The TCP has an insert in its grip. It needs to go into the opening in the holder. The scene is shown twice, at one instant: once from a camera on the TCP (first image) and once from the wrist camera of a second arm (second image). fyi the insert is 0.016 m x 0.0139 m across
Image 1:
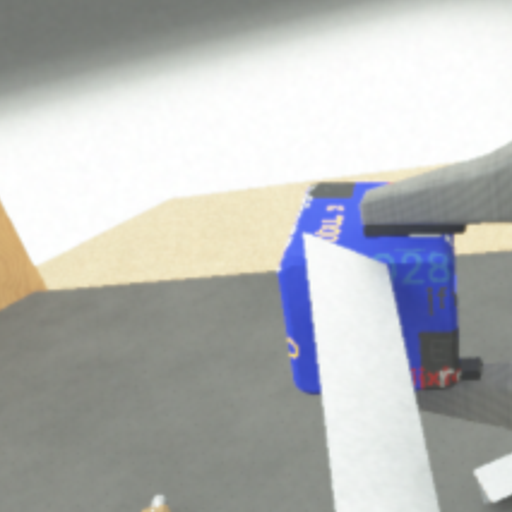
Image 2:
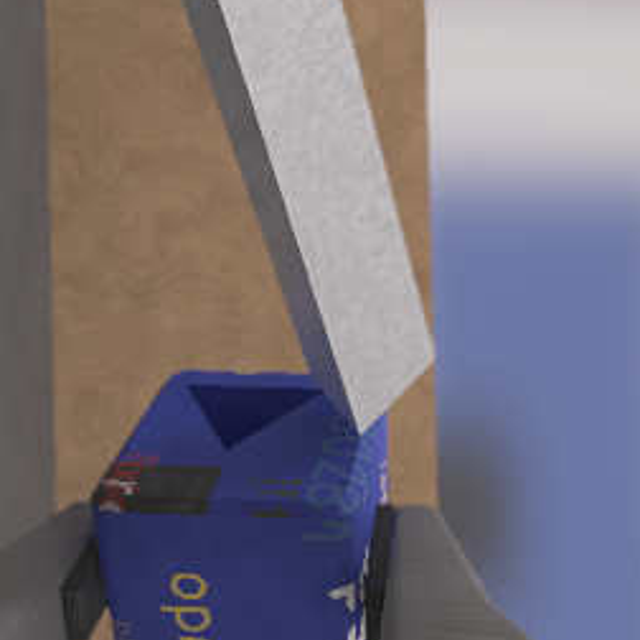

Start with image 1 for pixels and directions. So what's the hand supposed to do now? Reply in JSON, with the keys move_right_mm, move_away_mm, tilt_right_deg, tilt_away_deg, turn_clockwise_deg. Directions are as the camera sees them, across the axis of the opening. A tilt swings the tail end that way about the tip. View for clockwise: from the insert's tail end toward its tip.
{"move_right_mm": 4.1, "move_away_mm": 14.8, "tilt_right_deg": -11, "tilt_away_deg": -9, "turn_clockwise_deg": 0}
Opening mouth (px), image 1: [344, 337]
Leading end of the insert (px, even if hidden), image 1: [335, 267]
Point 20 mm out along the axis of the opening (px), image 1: [335, 384]
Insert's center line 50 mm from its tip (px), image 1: [362, 447]
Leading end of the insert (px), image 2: [369, 392]
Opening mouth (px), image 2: [247, 406]
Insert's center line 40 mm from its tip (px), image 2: [271, 74]
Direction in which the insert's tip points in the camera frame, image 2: [0.21, 0.81, 0.54]
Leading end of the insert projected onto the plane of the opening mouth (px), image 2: [370, 411]
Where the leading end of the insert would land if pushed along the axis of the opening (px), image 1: [336, 262]
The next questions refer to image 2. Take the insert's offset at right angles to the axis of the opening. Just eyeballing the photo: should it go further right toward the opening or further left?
It should go further left.
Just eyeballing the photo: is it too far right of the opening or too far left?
It's too far right.
